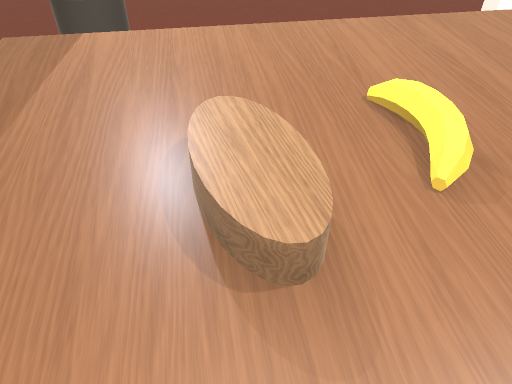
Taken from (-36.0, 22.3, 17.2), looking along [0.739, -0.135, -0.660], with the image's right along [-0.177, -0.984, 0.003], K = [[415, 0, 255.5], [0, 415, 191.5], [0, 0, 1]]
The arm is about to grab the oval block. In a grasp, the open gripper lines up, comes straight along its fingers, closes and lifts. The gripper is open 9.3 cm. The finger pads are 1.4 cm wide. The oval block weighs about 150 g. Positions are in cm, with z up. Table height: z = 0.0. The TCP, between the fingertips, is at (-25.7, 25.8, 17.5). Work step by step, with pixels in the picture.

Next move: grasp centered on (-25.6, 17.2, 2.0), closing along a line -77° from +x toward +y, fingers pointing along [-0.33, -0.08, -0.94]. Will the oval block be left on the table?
Open fingertips: (229, 320) and (411, 251)
Their height above the table: 2.0 cm
Way in: clear.
Between the pads: nothing. They close 0.4 cm to the side of it.
Answer: Yes.
